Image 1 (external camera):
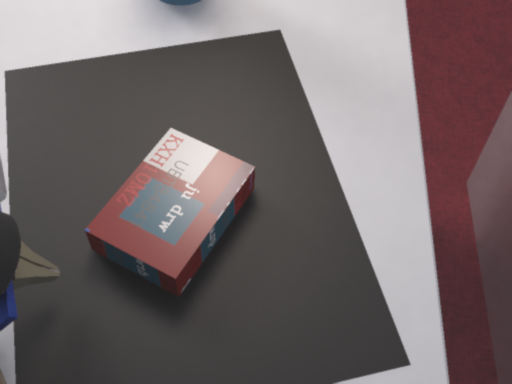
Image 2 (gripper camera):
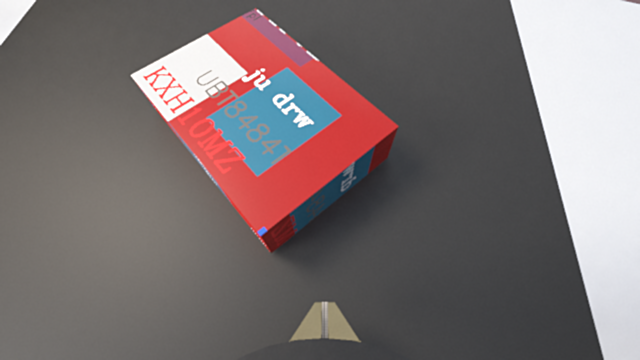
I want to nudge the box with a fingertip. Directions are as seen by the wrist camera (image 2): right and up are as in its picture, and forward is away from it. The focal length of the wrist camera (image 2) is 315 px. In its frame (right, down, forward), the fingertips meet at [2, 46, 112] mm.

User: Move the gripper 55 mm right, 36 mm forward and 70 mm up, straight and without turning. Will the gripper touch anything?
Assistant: No

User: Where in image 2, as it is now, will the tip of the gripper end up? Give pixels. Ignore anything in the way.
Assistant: [440, 129]

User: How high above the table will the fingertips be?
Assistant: 19 mm
